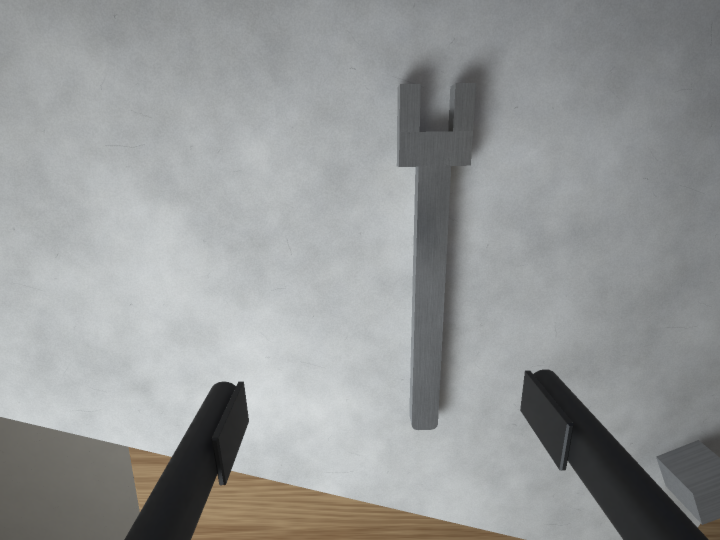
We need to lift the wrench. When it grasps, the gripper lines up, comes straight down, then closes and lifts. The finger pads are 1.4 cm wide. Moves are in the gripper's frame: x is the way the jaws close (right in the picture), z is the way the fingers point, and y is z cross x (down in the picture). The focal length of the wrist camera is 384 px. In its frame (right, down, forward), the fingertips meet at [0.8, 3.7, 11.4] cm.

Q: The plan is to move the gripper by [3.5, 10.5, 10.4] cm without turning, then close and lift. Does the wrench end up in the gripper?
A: No.

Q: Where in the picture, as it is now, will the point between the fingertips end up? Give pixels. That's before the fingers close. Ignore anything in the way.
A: [426, 434]

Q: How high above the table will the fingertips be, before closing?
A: 0.2 cm

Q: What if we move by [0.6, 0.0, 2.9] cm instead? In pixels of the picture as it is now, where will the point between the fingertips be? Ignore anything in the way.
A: [394, 347]

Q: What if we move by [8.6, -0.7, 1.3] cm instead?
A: [642, 342]

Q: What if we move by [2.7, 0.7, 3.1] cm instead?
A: [447, 359]
